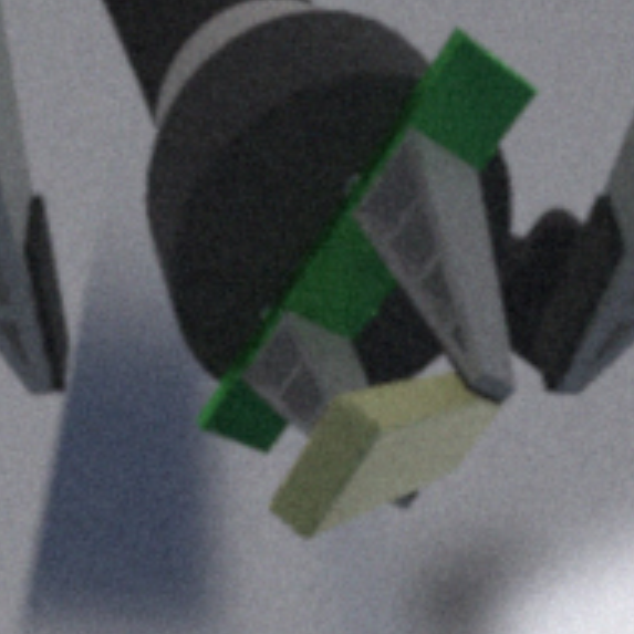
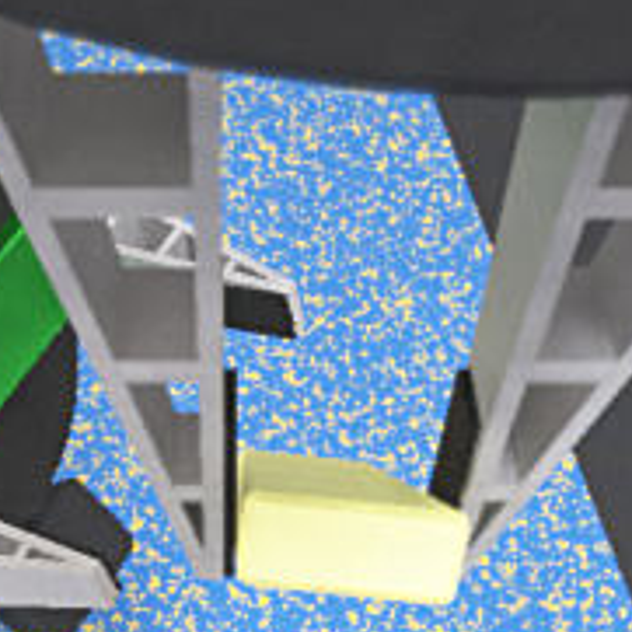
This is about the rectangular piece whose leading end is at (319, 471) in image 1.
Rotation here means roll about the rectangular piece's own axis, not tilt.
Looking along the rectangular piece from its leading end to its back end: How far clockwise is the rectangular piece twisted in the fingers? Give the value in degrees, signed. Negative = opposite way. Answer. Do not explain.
-6

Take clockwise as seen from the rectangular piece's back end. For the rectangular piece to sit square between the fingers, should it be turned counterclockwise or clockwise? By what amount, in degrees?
Counterclockwise, 6 degrees

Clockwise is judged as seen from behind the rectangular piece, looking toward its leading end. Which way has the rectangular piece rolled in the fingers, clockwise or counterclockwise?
Clockwise
